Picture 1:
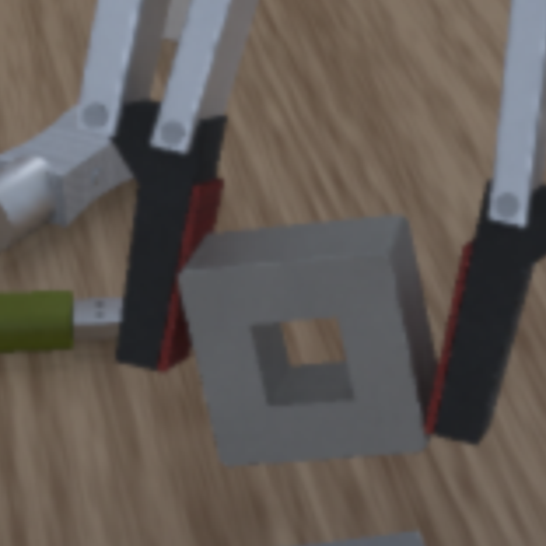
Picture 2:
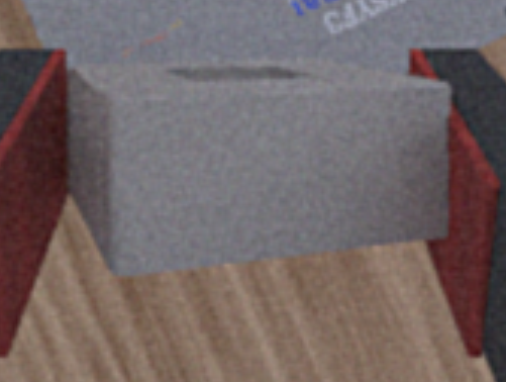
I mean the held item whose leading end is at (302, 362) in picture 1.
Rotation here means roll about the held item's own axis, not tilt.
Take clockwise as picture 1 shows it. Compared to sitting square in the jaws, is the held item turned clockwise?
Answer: No
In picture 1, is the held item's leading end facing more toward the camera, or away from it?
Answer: Toward
